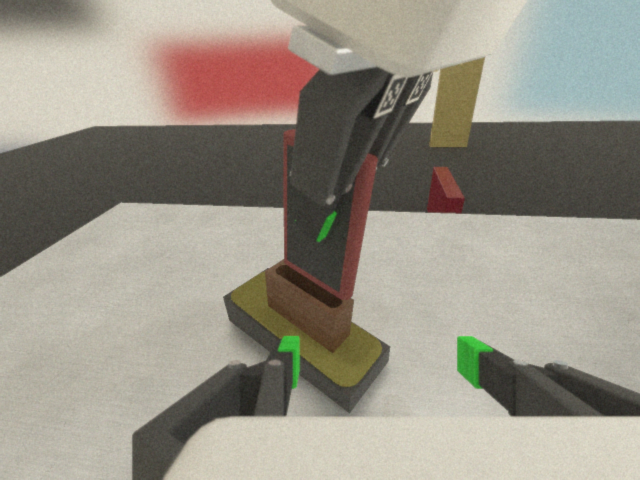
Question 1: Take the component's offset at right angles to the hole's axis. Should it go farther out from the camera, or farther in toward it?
Farther out from the camera, 1.9 mm.
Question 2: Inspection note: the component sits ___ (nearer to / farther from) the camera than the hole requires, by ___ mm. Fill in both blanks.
Nearer to, 1.9 mm
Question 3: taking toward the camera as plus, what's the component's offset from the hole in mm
+1.9 mm
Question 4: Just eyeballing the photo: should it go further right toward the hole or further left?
It should go further left.
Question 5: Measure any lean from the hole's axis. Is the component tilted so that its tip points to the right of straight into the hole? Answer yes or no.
no
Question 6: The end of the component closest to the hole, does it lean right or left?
It leans left.
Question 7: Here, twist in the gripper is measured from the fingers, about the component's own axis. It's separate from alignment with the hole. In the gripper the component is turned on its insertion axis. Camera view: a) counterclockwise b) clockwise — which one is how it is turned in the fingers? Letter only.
b
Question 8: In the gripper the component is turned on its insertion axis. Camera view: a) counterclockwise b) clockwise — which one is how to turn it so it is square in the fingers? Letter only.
a
